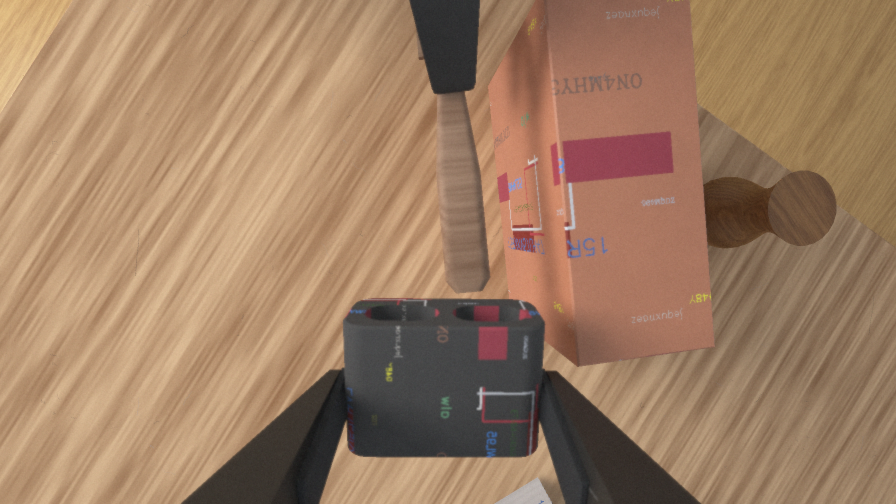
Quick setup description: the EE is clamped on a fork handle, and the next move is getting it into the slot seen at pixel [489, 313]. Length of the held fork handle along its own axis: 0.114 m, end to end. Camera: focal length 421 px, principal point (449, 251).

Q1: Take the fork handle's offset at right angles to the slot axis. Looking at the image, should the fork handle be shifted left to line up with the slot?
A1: No
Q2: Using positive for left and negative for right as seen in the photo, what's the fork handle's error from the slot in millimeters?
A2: +6.1 mm
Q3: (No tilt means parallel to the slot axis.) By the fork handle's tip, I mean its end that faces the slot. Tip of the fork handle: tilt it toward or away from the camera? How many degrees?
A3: Away, 12°
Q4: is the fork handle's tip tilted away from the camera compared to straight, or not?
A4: no
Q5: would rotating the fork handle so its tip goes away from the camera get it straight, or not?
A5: yes
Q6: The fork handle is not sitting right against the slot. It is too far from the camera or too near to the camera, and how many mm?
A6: Too far from the camera, by 13.6 mm.
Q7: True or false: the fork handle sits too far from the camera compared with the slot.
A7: True
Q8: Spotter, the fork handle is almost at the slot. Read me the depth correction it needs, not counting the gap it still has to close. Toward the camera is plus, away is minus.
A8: +13.6 mm
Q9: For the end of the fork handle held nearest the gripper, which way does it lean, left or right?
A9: left
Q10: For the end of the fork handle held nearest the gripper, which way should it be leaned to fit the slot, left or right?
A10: right
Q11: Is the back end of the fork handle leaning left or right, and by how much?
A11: Left, 7°
